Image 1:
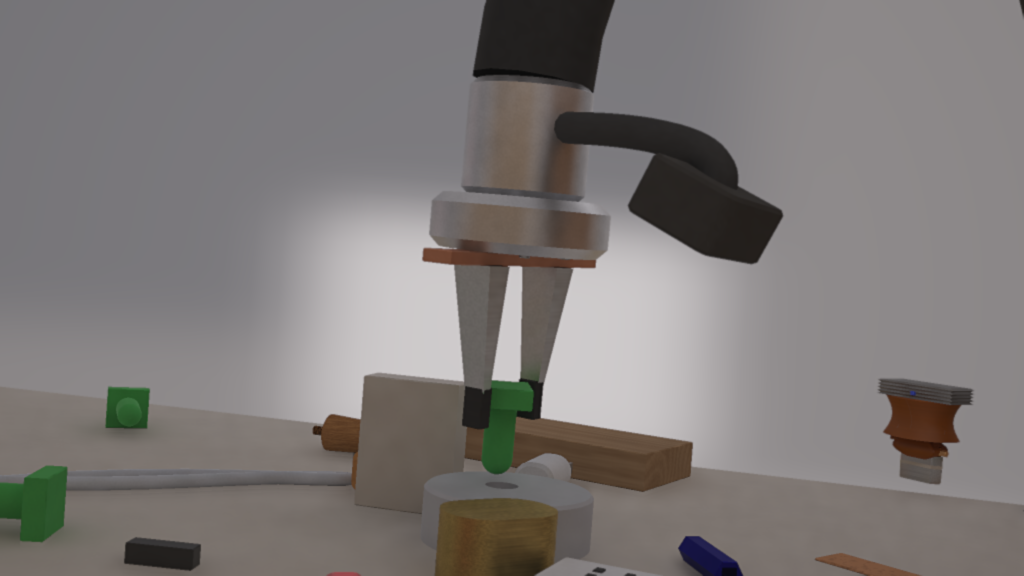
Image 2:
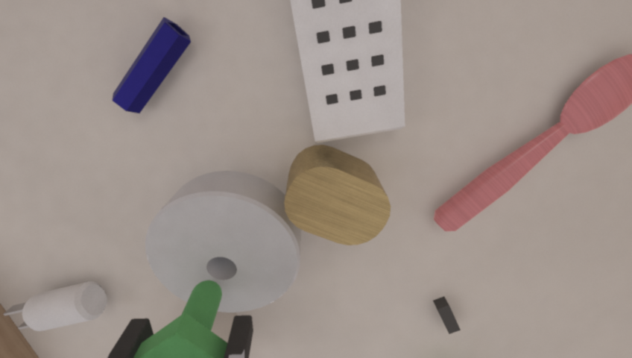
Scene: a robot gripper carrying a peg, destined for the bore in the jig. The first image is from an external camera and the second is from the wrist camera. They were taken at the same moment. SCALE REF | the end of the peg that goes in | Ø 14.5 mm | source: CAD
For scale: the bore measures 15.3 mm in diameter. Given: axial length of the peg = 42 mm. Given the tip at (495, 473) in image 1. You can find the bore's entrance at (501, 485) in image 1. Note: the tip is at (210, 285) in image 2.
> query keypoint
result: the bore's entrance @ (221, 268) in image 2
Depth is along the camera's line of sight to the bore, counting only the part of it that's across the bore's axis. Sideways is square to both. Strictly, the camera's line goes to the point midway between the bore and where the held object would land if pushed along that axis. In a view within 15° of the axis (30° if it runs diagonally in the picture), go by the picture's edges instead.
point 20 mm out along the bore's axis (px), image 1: (505, 441)
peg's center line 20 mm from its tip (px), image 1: (499, 431)
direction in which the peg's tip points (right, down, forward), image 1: [-0.09, 0.99, 0.06]
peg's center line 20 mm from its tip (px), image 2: (197, 318)
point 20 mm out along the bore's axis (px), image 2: (209, 300)
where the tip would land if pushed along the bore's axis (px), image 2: (212, 280)
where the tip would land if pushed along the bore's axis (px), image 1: (495, 481)

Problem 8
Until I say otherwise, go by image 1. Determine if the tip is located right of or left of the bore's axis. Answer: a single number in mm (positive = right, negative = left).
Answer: -3.2

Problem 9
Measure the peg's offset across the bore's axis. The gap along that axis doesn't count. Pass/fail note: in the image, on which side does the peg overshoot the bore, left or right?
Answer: Left

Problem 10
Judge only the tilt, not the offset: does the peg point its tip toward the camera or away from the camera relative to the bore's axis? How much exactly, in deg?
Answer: away, 2 deg

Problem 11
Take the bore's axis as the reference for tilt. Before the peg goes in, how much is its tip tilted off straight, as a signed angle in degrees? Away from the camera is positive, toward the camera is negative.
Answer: +2°

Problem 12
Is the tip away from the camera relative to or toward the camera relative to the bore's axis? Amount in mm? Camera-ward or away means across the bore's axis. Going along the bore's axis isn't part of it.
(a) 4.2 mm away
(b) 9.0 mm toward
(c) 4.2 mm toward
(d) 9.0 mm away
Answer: d

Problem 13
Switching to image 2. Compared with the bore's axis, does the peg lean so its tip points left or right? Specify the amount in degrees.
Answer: left, 1 deg

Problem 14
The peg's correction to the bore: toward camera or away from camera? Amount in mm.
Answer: Toward camera, 9.3 mm.
